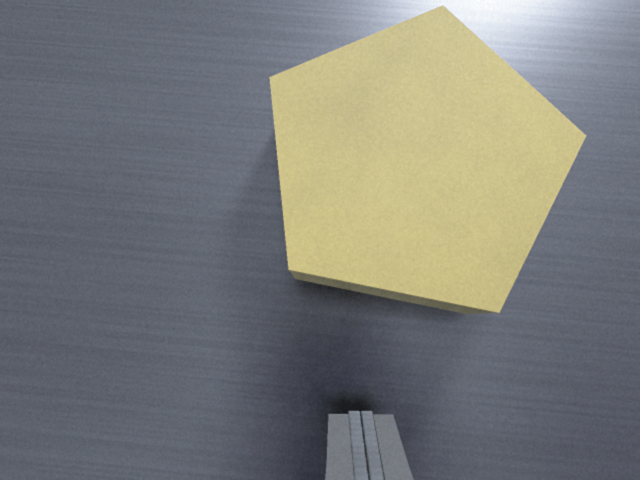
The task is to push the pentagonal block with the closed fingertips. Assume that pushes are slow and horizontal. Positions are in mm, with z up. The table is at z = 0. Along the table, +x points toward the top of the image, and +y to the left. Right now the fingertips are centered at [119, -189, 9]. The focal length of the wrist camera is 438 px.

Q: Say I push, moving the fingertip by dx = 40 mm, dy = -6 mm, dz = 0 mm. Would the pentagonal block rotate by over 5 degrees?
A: No
